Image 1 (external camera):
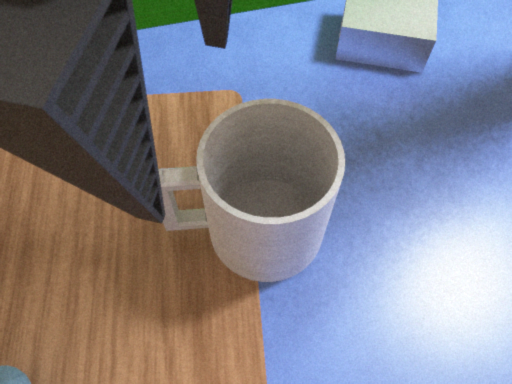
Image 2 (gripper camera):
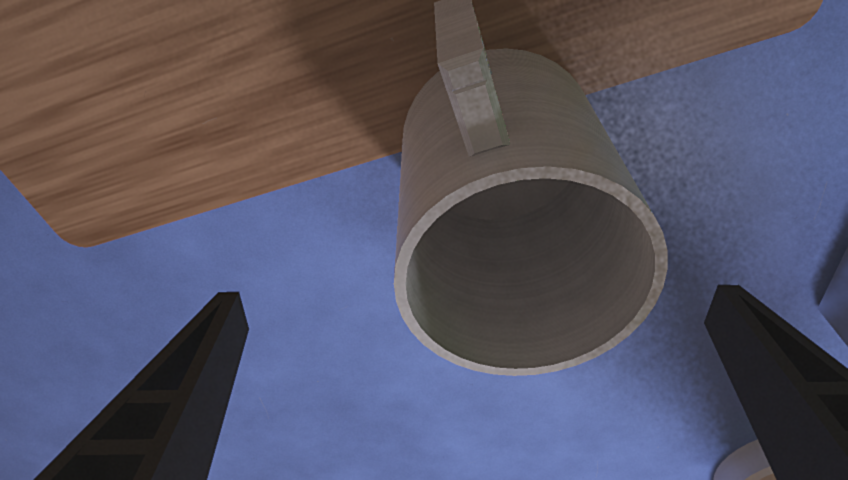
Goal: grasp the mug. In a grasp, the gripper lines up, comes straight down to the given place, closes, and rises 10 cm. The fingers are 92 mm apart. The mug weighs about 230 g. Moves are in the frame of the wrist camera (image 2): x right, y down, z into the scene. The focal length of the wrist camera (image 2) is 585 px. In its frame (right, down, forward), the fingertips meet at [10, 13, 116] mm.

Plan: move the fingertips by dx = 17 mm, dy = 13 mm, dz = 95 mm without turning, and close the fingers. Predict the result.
It slips out as the fingers close.
